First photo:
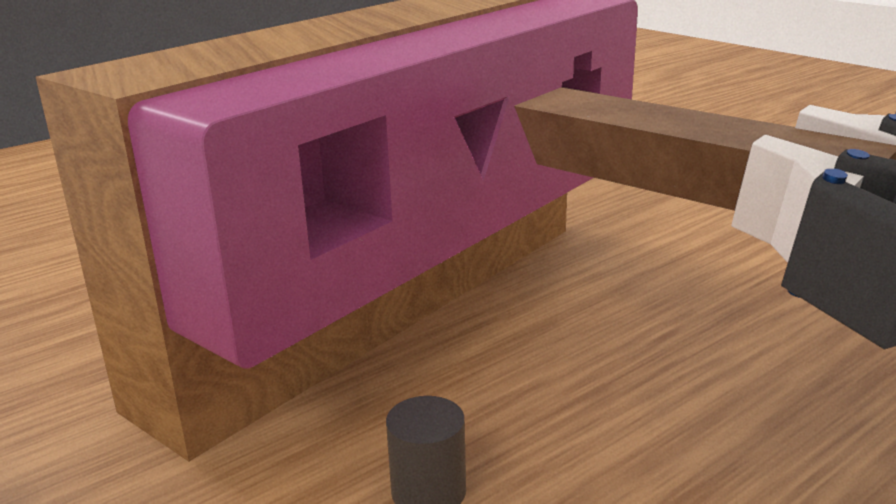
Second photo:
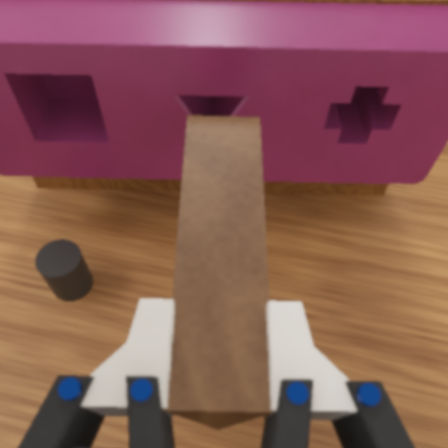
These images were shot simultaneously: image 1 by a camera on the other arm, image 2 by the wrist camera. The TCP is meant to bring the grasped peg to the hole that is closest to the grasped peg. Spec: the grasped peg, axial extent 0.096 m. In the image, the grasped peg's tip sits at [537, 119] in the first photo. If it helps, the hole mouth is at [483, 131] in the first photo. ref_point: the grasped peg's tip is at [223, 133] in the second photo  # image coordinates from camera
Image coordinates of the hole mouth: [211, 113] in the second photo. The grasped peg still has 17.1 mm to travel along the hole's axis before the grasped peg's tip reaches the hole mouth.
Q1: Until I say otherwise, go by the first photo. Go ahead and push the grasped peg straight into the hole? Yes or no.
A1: No. Shift the grasped peg 6.8 mm down in the image and 2.4 mm toward the camera. Then guide it straight in.
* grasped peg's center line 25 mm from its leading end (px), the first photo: [611, 134]
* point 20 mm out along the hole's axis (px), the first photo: [536, 143]
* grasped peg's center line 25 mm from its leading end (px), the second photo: [222, 186]
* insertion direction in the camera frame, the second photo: [0.02, -0.84, 0.54]
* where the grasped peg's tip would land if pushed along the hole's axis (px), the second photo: [223, 101]
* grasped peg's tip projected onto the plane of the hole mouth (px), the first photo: [491, 110]
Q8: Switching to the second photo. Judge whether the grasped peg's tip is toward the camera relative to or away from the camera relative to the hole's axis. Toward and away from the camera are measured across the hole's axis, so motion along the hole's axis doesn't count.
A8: toward
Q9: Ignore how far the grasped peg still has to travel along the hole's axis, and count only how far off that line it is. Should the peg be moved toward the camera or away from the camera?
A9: away from the camera
